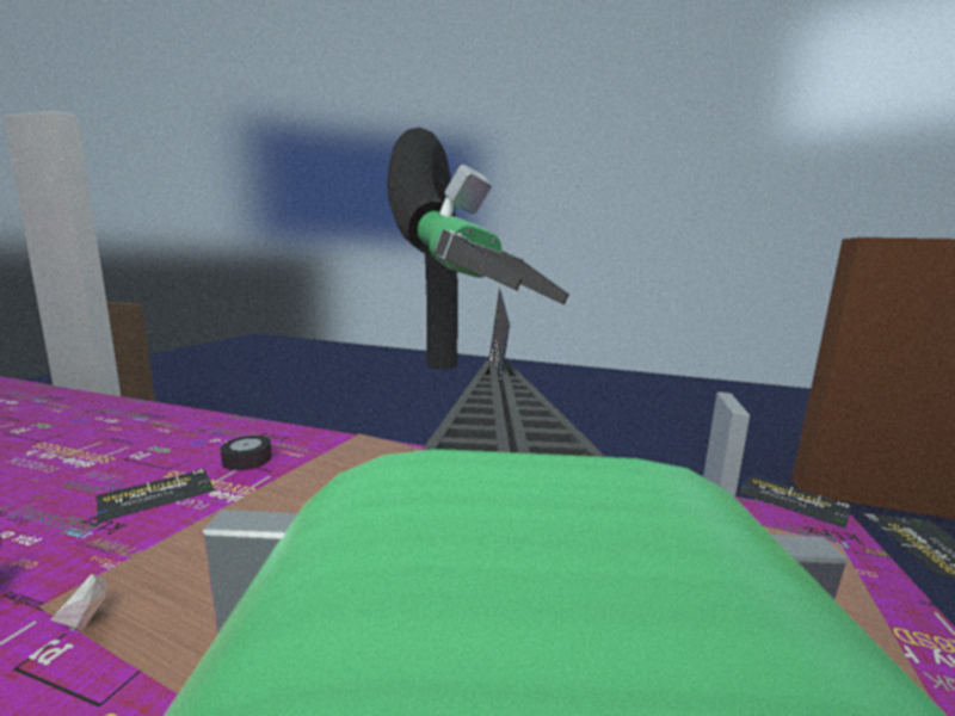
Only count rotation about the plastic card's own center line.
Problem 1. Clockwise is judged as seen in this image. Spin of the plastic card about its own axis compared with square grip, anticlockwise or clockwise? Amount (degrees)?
5° clockwise
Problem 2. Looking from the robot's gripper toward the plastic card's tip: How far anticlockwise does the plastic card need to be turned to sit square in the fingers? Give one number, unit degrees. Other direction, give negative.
+5
